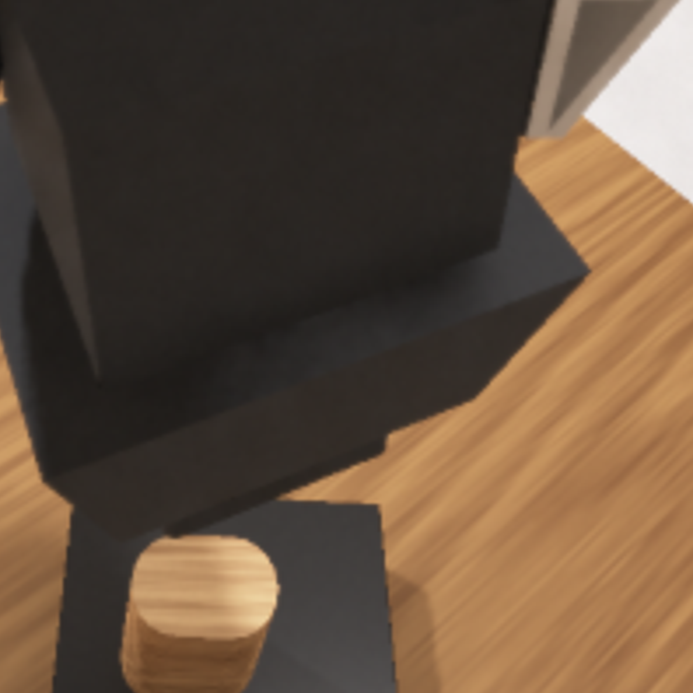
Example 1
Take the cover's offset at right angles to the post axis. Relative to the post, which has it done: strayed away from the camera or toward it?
away
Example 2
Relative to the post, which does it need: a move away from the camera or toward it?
toward
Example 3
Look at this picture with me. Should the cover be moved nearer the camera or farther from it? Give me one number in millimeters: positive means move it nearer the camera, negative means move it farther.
+2.2 mm
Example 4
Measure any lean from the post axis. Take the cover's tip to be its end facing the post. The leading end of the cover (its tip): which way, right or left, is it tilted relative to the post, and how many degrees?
Right, 8°
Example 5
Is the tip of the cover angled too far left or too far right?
Too far right
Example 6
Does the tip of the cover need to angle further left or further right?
Further left
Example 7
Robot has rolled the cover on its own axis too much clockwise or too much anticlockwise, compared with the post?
anticlockwise
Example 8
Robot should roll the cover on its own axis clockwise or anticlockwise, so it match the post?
clockwise
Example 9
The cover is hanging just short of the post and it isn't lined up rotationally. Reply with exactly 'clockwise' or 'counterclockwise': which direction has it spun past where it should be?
counterclockwise
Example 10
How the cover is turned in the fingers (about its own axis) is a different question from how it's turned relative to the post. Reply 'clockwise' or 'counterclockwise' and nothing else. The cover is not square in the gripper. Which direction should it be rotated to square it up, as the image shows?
clockwise
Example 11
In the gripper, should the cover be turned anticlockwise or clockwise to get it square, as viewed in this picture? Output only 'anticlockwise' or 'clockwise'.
clockwise
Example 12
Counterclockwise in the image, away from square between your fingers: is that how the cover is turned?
Yes
